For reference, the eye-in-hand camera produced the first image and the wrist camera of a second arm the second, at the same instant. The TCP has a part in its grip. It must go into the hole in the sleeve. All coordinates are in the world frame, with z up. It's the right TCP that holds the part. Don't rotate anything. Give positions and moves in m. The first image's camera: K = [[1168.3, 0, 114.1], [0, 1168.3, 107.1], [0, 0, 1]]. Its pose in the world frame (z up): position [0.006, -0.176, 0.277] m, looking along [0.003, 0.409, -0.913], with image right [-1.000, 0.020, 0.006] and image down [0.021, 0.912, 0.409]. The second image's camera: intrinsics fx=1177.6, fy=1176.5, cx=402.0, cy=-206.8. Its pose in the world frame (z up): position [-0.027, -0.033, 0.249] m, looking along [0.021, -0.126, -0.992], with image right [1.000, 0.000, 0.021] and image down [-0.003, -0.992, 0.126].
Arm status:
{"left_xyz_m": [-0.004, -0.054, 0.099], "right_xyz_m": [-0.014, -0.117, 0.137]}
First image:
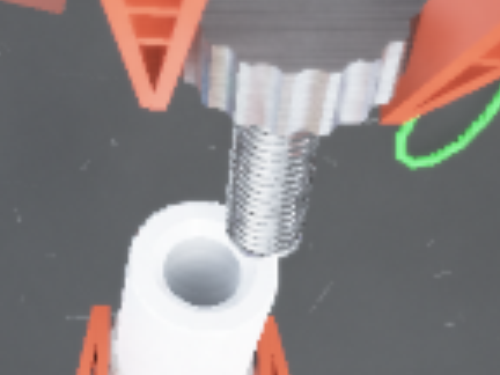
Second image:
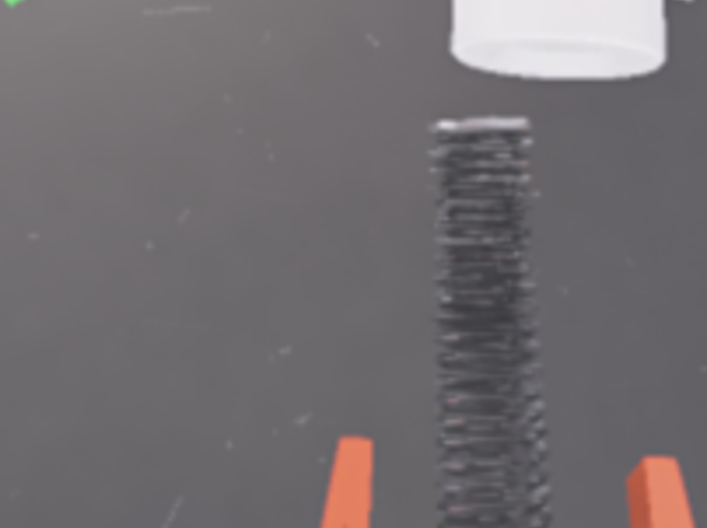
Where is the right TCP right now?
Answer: [-0.014, -0.117, 0.137]

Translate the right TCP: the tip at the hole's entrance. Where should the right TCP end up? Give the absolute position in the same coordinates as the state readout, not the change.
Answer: [-0.005, -0.110, 0.136]

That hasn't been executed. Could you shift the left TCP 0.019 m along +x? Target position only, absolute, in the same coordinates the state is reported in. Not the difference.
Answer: [0.015, -0.054, 0.099]
